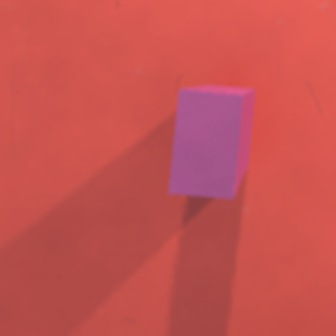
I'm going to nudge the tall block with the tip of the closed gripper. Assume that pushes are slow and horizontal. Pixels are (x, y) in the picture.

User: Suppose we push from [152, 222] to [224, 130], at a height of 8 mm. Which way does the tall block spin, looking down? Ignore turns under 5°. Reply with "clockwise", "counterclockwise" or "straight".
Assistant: straight
